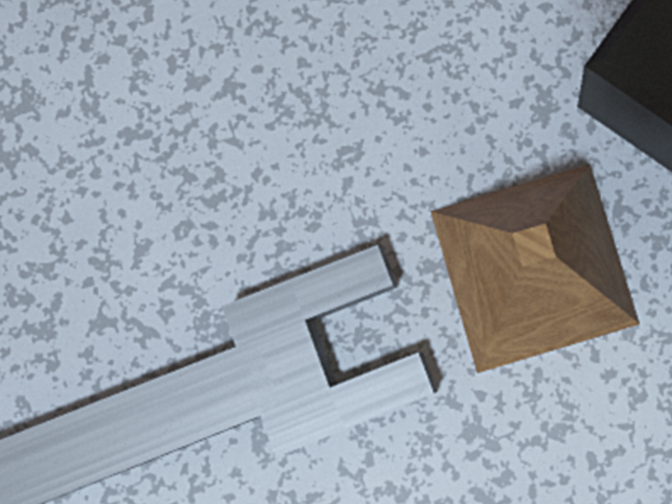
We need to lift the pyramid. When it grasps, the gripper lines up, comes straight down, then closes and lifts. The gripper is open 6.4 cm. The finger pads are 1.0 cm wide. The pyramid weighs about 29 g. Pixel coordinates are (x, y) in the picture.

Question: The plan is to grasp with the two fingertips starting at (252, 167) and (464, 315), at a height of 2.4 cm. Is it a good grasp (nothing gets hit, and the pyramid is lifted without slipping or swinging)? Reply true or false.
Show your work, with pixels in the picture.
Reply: Way in: a finger hits the pyramid at (501, 315).
Answer: false
